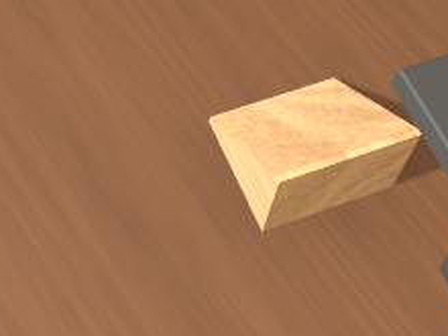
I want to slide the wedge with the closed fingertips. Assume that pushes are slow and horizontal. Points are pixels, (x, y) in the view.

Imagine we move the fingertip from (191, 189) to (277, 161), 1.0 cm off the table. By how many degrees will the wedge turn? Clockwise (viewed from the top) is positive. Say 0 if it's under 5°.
0
